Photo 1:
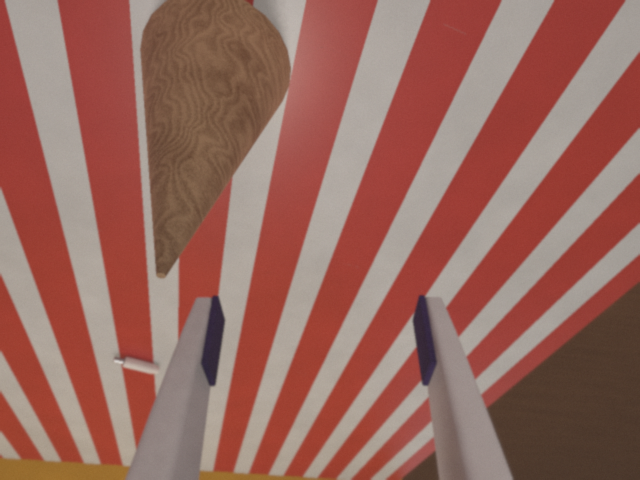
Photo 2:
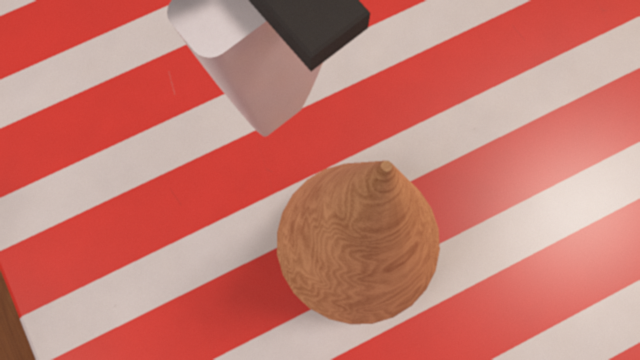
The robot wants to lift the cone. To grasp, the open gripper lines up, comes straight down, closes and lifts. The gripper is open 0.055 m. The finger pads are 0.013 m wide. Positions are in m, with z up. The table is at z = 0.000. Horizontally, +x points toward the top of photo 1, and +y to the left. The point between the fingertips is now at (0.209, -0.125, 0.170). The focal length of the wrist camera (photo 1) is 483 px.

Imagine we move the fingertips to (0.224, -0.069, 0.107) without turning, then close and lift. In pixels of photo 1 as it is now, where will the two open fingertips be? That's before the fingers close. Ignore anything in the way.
(76, 130) and (235, 130)

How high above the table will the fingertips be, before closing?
0.107 m

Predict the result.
The fingers miss it, and close on air.
